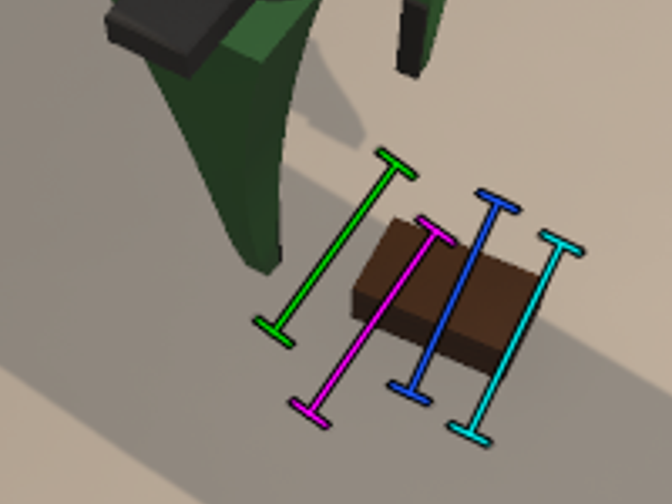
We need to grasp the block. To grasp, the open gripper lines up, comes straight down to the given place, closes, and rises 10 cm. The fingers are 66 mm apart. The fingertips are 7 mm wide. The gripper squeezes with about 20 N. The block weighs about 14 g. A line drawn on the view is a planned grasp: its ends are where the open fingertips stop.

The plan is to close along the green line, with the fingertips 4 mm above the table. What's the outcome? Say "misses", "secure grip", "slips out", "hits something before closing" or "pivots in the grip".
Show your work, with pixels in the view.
Open fingertips: (273, 332) and (396, 163)
Way in: clear.
Between the pads: nothing. They close 8 mm to the side of it.
Answer: misses
